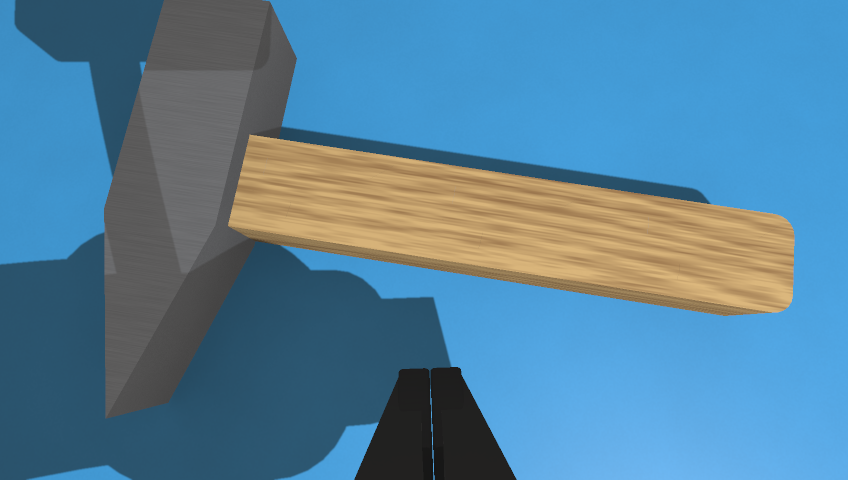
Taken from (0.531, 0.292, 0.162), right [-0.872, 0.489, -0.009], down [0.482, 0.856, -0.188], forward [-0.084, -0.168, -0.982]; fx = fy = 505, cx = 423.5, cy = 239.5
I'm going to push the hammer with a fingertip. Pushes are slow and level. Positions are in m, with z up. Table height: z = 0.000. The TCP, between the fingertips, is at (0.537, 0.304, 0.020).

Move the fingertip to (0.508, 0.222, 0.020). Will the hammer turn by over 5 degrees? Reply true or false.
true

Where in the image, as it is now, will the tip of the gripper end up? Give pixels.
(381, 93)

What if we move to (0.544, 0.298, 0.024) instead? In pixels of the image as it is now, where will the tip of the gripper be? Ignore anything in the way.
(396, 378)

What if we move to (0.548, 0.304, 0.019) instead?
(395, 408)

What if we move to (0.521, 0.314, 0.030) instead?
(507, 394)
